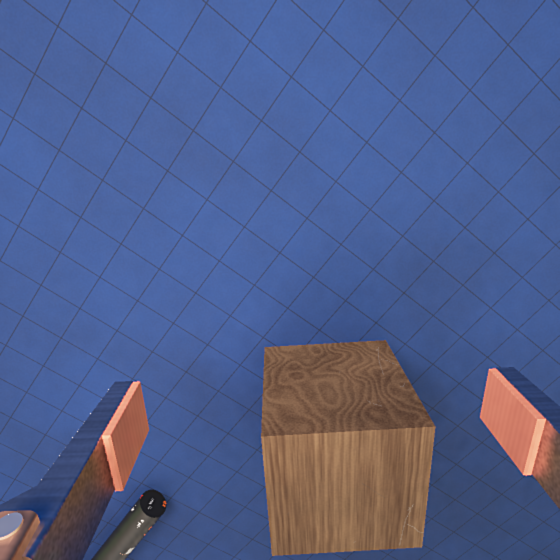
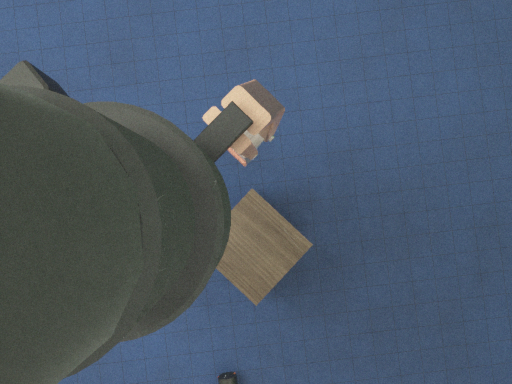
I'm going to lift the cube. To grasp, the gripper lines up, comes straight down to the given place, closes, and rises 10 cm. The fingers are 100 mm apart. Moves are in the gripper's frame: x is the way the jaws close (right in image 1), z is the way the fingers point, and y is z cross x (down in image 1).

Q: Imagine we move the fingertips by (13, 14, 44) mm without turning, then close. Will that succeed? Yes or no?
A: No
